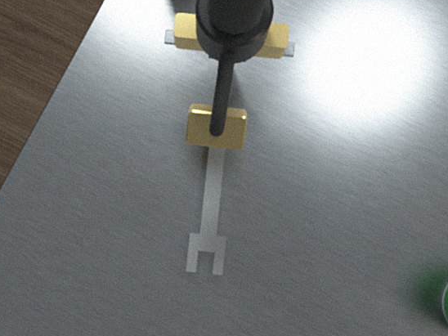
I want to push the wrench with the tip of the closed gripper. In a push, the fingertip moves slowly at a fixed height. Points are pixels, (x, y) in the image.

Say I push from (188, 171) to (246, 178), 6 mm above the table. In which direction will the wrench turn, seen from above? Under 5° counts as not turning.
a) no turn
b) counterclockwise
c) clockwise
c
